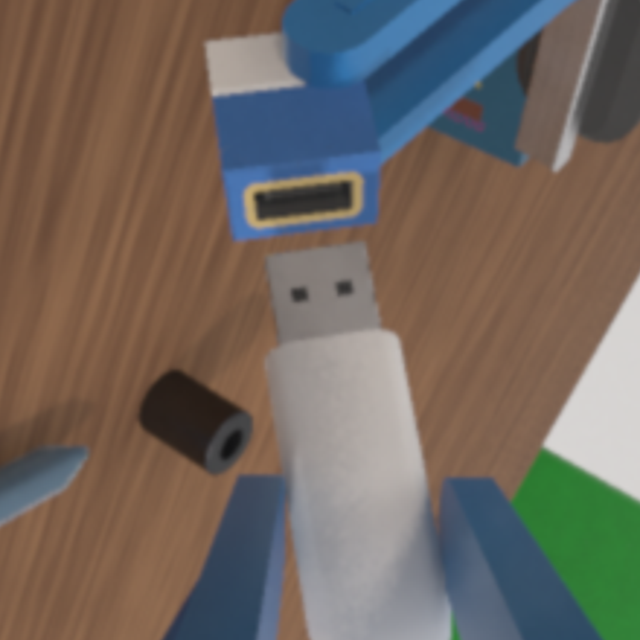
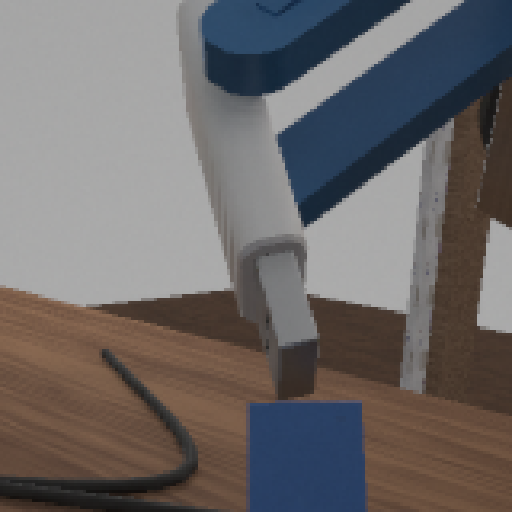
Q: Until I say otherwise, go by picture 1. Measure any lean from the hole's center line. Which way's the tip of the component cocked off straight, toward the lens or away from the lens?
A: Toward
